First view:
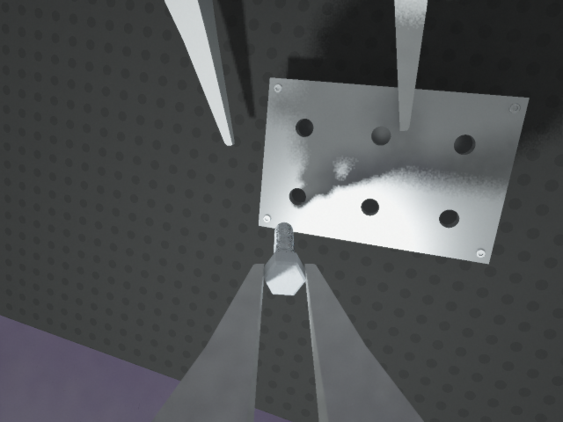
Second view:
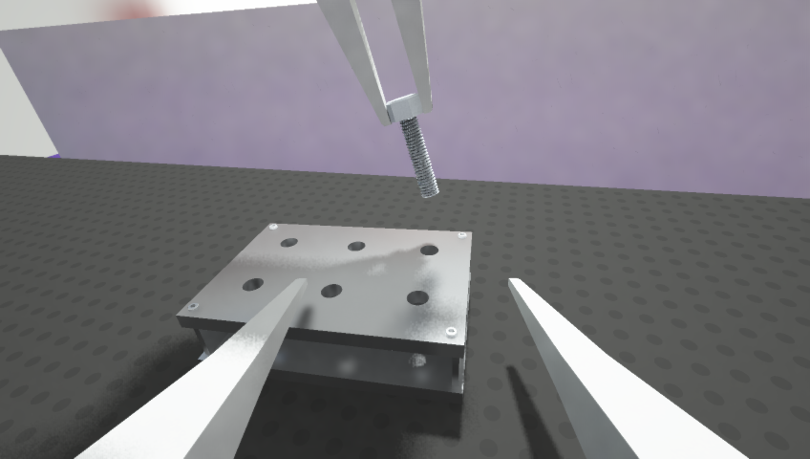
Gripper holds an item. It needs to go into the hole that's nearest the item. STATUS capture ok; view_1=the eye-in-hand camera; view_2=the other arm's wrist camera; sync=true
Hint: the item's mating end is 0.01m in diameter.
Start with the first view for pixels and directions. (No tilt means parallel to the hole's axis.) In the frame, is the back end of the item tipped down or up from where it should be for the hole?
down
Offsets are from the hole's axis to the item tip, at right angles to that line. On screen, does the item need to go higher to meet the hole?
Yes
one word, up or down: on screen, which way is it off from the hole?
down
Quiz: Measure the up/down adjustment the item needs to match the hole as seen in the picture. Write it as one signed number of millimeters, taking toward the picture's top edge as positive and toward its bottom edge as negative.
+12.8 mm
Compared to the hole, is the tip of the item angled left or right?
Left.
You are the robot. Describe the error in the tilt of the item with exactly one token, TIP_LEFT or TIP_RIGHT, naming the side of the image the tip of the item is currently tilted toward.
TIP_LEFT
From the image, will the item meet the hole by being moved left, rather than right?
No
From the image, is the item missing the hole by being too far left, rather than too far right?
Yes
